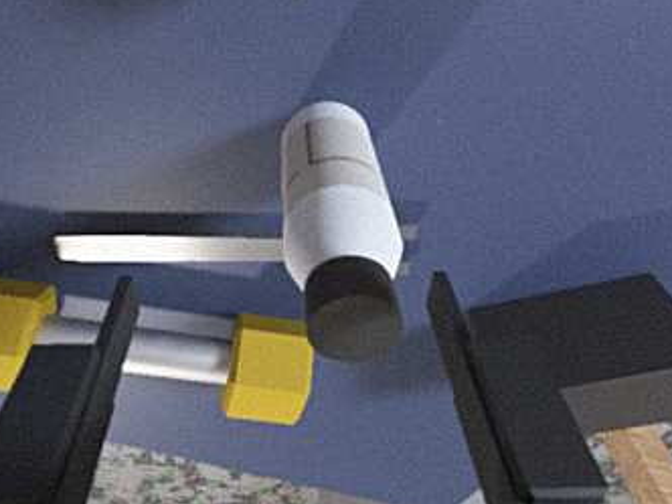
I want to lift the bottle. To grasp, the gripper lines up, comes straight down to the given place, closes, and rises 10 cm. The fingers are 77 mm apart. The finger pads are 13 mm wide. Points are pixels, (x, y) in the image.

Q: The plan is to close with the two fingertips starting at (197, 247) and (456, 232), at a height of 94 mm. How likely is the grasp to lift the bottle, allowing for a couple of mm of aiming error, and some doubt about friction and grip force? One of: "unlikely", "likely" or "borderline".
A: unlikely
